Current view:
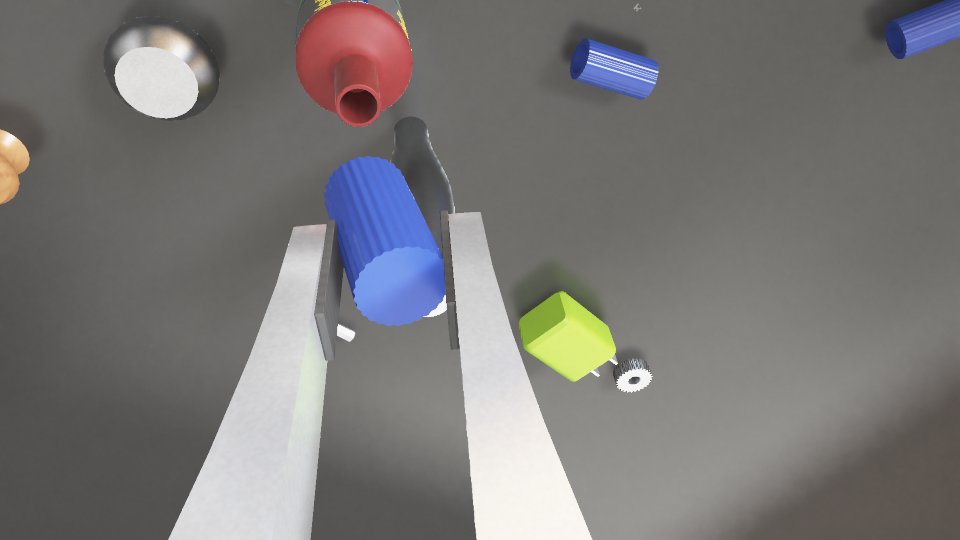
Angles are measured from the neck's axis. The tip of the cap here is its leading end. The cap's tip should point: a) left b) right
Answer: b
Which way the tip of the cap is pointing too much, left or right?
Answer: It points too much to the left.
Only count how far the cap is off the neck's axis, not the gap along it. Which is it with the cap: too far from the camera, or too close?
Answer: Too close to the camera, 0.6 mm.
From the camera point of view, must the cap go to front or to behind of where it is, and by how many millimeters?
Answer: To behind, 0.6 mm
